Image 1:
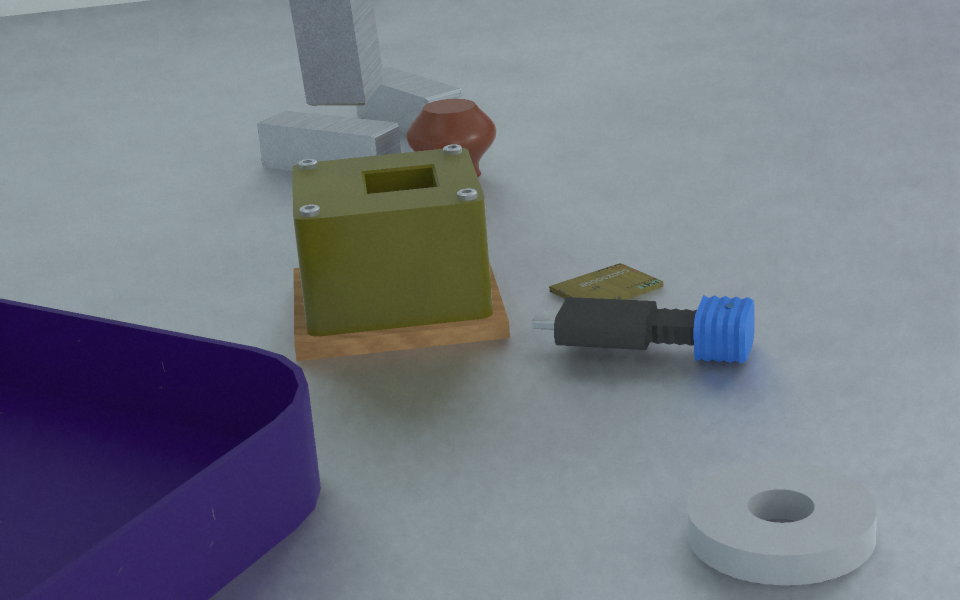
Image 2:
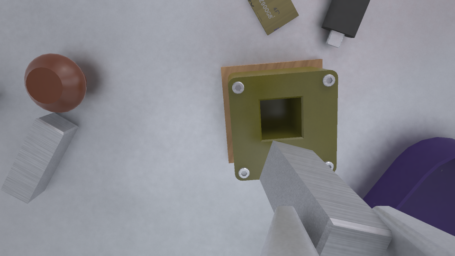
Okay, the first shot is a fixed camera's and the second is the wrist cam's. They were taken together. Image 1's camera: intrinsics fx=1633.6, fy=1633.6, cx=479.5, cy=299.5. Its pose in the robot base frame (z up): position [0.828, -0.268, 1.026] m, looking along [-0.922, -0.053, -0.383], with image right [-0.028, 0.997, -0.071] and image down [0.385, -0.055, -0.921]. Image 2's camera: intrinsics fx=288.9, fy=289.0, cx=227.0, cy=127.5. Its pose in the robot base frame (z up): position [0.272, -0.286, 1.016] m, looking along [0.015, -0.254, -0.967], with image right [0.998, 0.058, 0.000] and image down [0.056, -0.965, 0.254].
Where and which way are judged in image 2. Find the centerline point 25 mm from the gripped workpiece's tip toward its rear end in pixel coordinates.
[302, 189]
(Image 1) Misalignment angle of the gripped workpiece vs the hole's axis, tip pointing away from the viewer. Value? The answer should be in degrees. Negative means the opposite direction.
5
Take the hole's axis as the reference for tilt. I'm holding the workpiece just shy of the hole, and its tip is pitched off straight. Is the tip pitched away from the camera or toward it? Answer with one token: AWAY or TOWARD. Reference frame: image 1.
AWAY
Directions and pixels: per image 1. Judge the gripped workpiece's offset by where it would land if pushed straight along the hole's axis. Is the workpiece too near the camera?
No
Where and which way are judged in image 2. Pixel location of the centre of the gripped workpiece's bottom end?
[285, 163]
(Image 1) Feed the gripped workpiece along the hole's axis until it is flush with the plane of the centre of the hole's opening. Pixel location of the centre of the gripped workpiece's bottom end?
[355, 179]
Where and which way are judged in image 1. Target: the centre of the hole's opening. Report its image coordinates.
[400, 178]
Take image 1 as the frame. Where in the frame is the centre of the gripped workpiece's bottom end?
[346, 95]
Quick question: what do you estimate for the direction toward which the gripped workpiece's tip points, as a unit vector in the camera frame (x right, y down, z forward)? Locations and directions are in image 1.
[0.11, 0.88, 0.47]
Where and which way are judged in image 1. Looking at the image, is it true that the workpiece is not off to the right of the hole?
Yes
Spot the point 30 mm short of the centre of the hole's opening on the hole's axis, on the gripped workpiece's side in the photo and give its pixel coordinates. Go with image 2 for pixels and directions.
[292, 133]
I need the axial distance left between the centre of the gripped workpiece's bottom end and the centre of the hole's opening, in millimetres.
29.5
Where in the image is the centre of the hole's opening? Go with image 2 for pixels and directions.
[281, 119]
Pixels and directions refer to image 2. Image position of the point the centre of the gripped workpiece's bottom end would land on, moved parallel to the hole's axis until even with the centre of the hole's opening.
[275, 144]
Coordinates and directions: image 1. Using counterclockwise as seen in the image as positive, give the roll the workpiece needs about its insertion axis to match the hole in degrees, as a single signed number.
21
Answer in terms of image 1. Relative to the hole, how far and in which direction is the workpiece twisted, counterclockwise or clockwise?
It's twisted 21° clockwise.
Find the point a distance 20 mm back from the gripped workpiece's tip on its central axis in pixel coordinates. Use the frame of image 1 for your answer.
[337, 37]
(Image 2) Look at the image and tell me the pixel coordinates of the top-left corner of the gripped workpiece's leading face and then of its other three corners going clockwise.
[273, 142], [308, 151], [295, 183], [261, 176]
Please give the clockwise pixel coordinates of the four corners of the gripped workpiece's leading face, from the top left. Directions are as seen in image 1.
[329, 85], [380, 84], [363, 105], [312, 105]
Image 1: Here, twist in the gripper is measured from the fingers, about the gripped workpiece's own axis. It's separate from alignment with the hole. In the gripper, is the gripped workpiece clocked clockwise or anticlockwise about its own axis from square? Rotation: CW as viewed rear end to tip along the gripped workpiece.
clockwise
